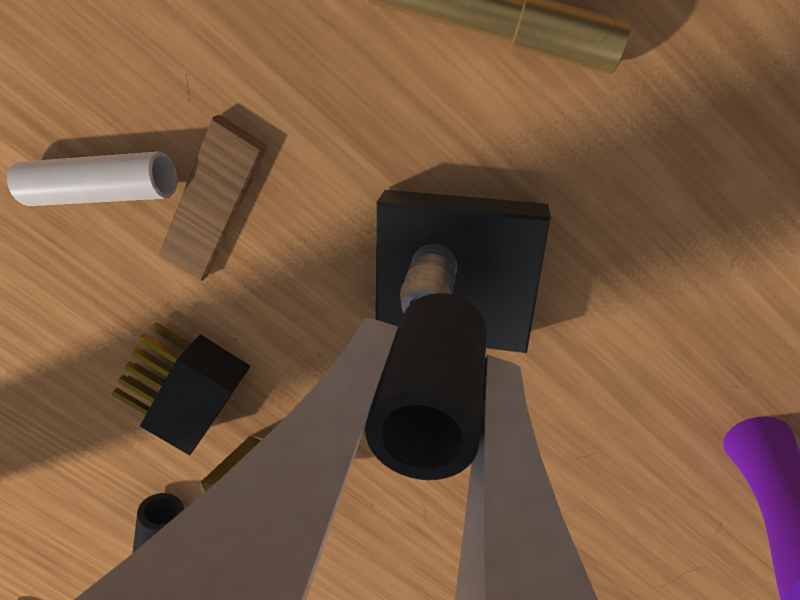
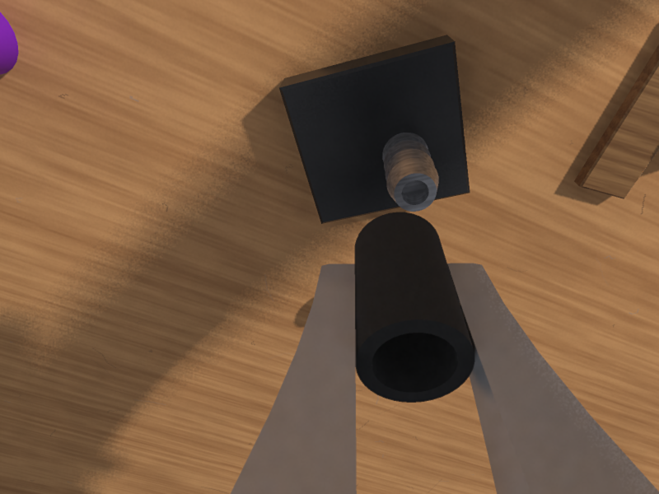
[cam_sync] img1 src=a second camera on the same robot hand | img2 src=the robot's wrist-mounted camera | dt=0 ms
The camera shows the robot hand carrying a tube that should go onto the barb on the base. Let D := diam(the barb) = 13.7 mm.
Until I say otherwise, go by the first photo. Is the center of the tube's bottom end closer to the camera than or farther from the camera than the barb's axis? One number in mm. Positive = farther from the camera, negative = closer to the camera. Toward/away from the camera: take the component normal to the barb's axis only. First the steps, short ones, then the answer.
The first photo: leading end at (442, 331), barb at (422, 307)
The second photo: leading end at (397, 249), barb at (415, 192)
Let g be the gap along the axis, d the offset away from the first photo's camera, and s the offset to the right in the first photo
s ≈ 6.1 mm
In the first photo it looks 3.8 mm out along the axis: 0.5 g + 0.87 d - 0.04 s = 3.8
In the second photo it looks 11.2 mm out along the axis: 0.45 g - 0.87 d - 0.2 s = 11.2
Solving: g = 17.3 mm, d = -5.3 mm
Answer: -5.3
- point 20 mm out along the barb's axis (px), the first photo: (410, 350)
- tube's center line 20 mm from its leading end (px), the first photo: (432, 385)
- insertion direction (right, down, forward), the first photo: [0.16, -0.49, 0.86]
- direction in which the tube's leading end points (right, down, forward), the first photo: [0.16, -0.49, 0.86]
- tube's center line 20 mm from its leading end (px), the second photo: (405, 305)
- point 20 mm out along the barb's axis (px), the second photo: (425, 233)
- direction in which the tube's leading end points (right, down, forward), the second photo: [0.03, -0.56, 0.83]
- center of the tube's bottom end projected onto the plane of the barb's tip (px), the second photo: (391, 213)
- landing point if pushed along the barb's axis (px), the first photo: (450, 295)
